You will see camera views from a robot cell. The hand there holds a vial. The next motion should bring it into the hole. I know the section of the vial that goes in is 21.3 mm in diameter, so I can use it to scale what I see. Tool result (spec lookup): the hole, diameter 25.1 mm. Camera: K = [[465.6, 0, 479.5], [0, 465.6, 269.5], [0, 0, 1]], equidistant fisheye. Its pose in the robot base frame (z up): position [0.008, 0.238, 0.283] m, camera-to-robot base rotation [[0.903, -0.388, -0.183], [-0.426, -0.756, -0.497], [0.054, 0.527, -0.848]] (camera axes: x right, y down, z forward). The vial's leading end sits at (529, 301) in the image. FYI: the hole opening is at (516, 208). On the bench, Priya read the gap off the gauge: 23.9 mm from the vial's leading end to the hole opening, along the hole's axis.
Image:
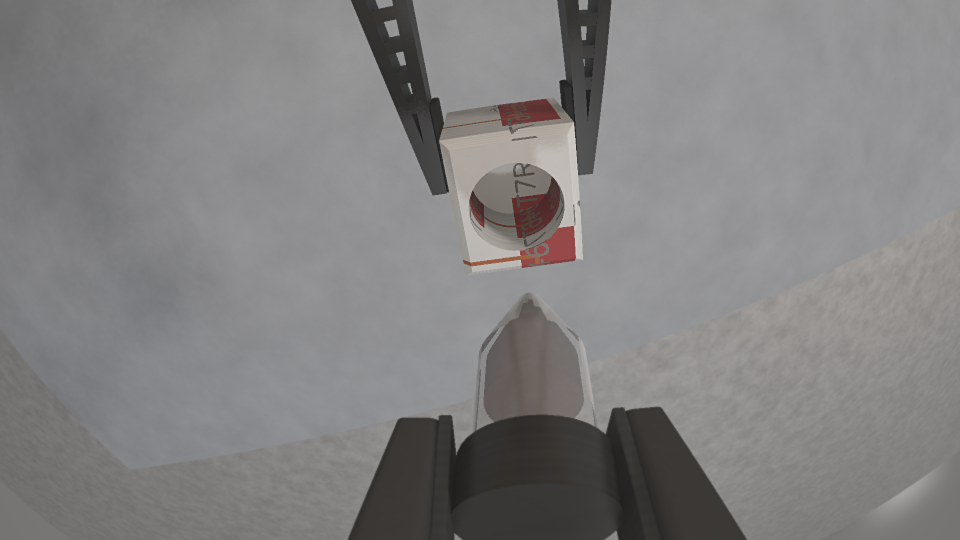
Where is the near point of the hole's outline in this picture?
(508, 163)

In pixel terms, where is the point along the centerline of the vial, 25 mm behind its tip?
(533, 382)

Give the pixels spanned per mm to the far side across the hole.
3.5

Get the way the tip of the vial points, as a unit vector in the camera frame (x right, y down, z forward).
[0.06, -0.55, 0.83]

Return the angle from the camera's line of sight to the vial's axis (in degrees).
37

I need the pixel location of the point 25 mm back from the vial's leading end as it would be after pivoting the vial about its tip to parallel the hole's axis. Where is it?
(541, 379)

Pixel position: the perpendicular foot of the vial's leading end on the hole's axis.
(525, 254)

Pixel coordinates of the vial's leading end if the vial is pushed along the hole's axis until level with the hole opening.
(521, 250)

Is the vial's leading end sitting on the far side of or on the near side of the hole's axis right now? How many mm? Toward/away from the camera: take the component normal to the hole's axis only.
13 mm to the far side

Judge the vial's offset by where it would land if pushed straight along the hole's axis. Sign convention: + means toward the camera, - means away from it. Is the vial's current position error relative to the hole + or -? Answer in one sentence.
The error is -.

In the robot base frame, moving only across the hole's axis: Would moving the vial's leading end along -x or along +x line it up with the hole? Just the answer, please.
+x

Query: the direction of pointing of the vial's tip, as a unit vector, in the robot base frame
[0.11, -0.02, -0.99]

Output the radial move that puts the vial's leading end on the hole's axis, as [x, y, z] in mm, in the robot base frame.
[3.8, 12.1, -0.1]

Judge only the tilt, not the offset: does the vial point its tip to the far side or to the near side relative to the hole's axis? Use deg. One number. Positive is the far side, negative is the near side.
-1

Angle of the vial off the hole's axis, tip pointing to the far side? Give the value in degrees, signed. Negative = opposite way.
-1

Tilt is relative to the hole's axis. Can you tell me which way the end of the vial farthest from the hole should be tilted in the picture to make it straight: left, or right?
Right

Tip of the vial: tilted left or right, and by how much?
Right by 4°
